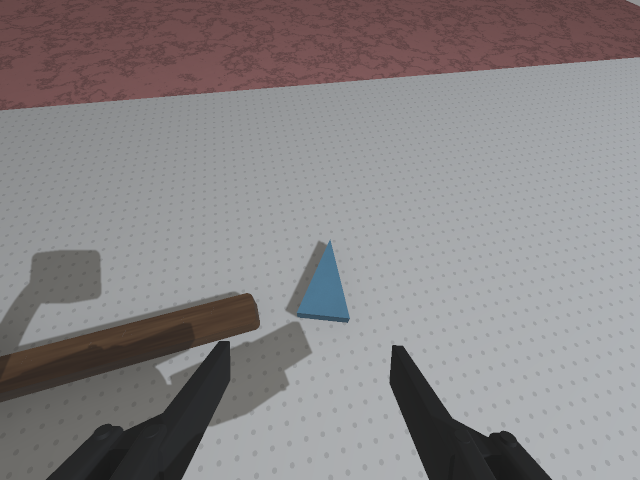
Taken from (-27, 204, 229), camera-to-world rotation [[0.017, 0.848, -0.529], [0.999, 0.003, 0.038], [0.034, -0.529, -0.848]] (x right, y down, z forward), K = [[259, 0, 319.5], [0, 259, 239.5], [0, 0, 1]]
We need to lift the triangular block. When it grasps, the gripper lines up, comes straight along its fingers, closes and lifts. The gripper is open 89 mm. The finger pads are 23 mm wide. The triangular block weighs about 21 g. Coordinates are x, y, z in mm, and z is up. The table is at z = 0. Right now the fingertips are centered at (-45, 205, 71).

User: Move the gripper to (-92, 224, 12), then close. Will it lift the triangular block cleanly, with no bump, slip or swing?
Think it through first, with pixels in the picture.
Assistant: Open fingertips: (280, 308) and (385, 311)
Their height above the table: 12 mm
Way in: clear.
The fingers overlap it by 7 mm from their tips.
Width at the pads: 43 mm
Once gripped, the pads press on it head-on.
Weight: about 21 g
Center of mass: (325, 289)
The pads can hold that.
Answer: Yes.

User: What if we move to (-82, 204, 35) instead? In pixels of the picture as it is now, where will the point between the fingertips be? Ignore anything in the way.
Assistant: (309, 314)

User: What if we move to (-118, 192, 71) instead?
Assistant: (291, 249)
